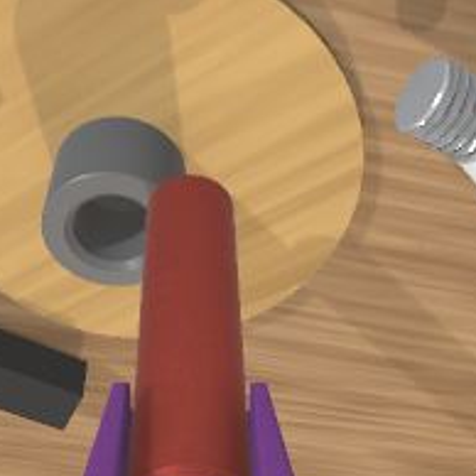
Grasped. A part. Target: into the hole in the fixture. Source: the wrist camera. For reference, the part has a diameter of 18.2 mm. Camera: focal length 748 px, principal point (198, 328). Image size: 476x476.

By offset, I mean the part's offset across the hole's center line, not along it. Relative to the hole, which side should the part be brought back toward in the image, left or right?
Left
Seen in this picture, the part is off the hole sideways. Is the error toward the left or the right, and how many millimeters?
Toward the right, 16 mm
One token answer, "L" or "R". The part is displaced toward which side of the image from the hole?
R
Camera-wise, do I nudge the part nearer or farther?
farther
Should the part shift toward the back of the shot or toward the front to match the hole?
Toward the back
